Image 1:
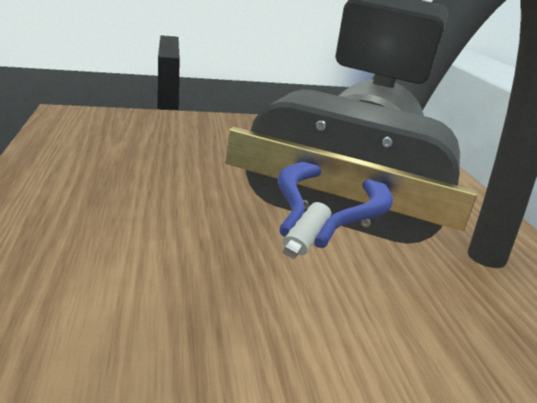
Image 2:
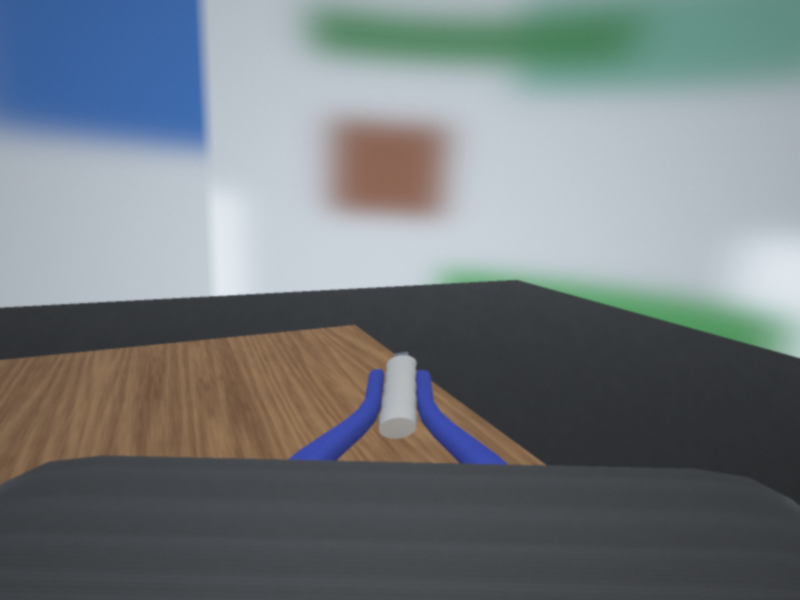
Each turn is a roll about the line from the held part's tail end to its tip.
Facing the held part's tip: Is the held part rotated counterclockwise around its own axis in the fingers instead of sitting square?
No
